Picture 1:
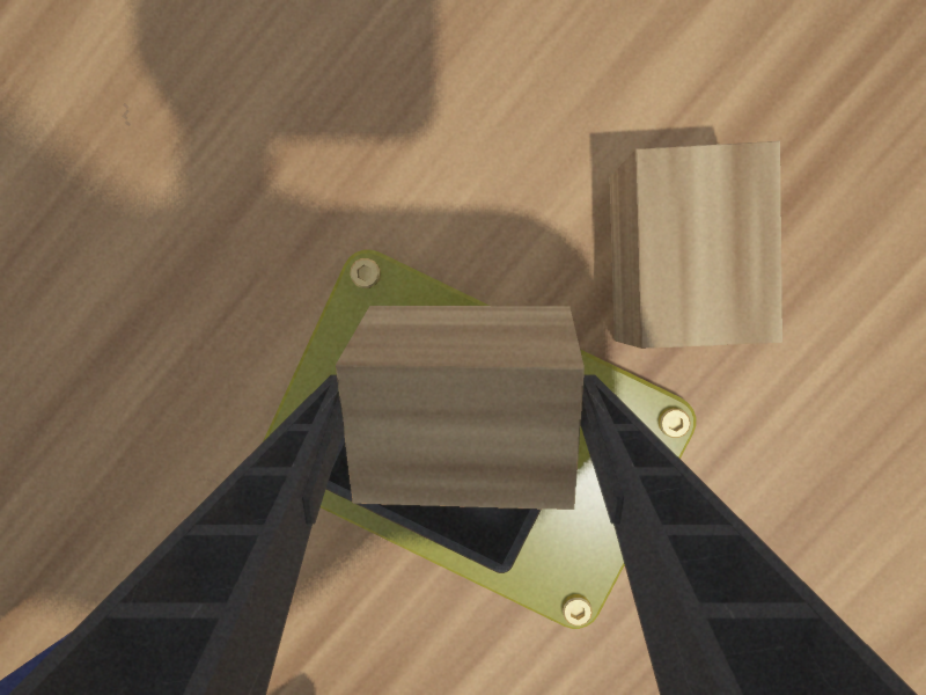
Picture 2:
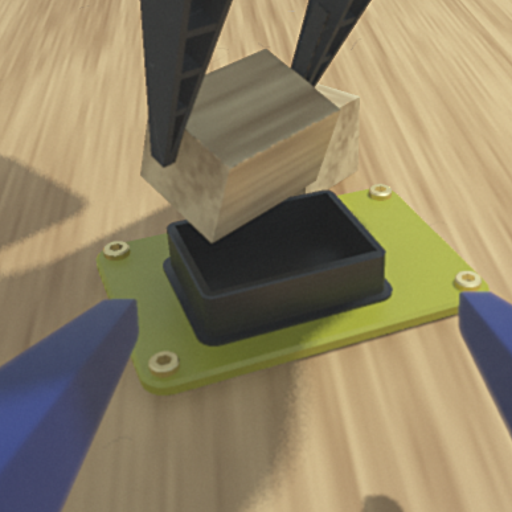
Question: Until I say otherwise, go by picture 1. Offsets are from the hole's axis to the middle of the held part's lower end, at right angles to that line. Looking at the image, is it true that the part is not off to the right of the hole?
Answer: No
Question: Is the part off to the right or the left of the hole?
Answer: It's off to the right.
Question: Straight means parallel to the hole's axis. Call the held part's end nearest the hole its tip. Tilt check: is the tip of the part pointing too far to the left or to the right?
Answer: right
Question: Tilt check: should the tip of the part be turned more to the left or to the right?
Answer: left
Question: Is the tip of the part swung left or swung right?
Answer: It's swung right.
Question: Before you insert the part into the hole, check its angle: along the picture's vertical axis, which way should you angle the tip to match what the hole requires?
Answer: Down
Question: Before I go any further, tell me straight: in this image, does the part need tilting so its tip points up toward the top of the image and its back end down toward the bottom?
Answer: No
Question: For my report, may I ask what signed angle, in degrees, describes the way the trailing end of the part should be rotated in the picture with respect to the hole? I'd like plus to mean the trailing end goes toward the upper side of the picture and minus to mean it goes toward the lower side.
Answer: +21°
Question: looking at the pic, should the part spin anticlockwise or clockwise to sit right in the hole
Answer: clockwise
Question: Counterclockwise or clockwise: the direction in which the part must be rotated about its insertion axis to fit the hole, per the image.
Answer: clockwise
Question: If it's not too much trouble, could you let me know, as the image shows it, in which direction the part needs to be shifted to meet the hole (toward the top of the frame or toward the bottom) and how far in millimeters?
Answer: Toward the bottom of the frame, 19.3 mm
